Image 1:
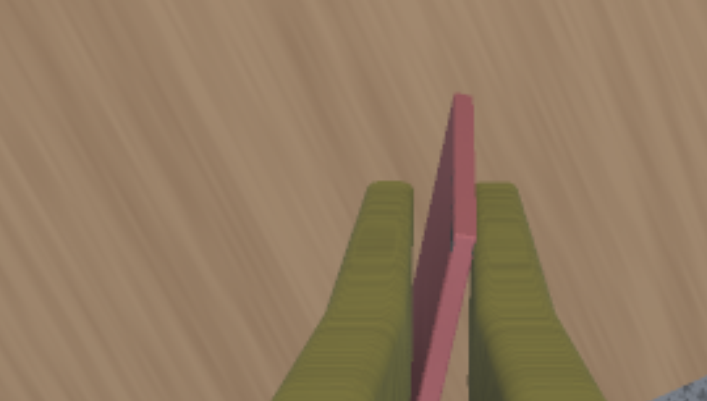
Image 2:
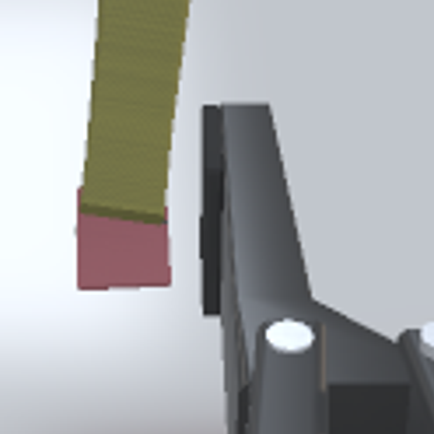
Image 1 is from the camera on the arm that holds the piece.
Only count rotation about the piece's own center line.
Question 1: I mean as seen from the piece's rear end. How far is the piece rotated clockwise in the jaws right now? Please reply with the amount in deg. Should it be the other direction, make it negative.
+10
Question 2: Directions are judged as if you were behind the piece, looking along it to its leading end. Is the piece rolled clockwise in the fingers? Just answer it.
Yes
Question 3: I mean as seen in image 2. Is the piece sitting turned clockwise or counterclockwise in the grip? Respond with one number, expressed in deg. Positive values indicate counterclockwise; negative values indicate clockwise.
+10
